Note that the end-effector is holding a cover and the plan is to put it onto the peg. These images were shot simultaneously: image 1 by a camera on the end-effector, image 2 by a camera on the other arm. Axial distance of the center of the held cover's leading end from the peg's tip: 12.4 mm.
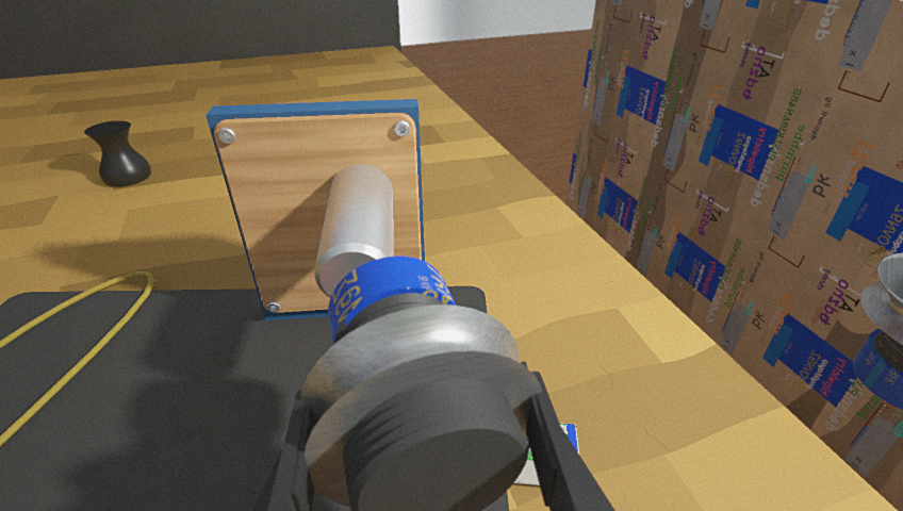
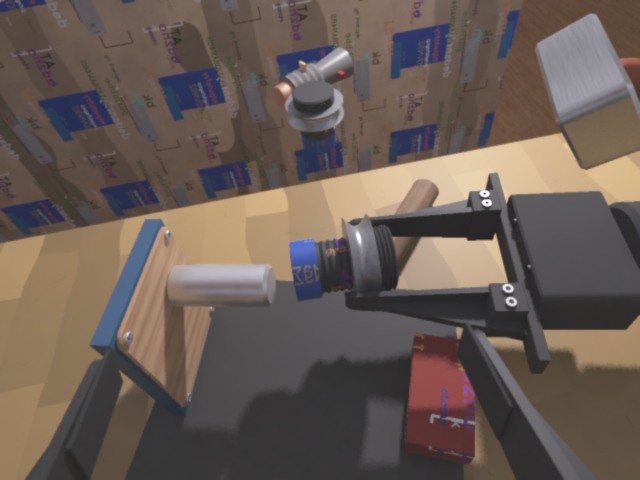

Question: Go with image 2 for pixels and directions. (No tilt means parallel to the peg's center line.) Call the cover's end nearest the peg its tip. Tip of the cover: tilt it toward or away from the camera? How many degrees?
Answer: Away, 7°
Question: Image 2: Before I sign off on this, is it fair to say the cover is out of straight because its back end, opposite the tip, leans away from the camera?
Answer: Yes
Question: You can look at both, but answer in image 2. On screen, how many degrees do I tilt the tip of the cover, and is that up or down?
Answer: 9°, up
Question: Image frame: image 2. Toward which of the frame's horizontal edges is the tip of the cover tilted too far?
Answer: Toward the bottom edge
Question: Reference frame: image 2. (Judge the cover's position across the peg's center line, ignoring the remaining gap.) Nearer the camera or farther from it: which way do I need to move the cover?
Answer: Nearer the camera.
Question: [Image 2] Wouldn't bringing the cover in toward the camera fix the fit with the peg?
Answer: Yes
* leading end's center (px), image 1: (389, 304)
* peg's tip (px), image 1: (354, 279)
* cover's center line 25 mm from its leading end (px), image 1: (407, 363)
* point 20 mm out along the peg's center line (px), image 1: (350, 320)
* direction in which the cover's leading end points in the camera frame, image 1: [-0.29, -0.57, 0.77]
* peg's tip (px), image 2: (271, 285)
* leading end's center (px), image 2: (293, 271)
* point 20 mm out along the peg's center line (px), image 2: (304, 285)
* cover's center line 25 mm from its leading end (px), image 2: (333, 265)
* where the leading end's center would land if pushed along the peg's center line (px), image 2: (274, 271)
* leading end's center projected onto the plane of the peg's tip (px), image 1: (389, 280)
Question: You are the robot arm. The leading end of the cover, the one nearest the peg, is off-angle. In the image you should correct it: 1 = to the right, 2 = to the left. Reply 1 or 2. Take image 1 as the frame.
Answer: 1
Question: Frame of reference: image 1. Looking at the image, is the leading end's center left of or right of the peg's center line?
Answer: right
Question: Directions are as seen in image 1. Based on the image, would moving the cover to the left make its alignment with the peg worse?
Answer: No
